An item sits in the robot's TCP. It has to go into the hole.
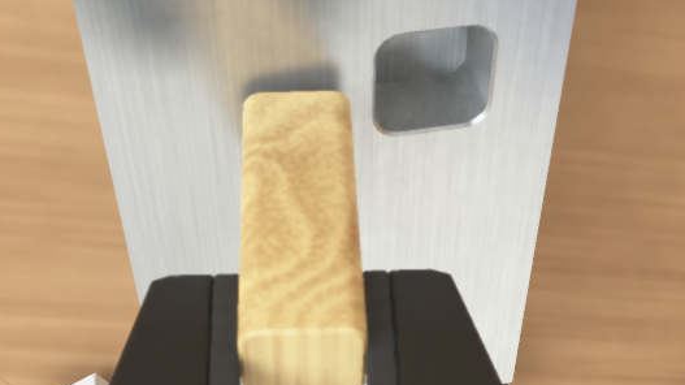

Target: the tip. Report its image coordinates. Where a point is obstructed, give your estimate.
[297, 129]
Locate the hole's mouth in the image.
[434, 82]
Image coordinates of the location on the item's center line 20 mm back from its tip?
[301, 277]
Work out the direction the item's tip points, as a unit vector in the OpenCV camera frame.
[-0.02, -0.78, 0.63]
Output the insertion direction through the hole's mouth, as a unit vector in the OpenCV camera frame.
[-0.16, -0.70, 0.69]
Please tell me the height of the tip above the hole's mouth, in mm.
1
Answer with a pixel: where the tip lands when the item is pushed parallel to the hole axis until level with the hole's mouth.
[295, 122]
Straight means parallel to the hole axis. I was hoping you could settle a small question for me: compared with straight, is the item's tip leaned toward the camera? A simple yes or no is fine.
Yes
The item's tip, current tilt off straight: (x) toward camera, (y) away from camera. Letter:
x
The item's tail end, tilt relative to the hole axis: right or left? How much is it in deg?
9° left
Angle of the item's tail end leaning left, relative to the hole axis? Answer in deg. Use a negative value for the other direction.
9
